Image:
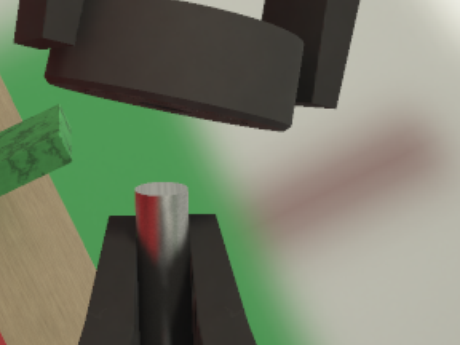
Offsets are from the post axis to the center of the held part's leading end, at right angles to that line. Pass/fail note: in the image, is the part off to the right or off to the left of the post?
Off to the right
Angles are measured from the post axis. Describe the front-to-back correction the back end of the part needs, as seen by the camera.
Leaning toward the camera
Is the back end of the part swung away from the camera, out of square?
Yes
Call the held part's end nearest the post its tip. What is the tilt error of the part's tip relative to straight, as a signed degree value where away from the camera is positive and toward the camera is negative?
-10°
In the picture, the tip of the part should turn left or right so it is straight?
right
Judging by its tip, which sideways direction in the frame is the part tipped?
Left
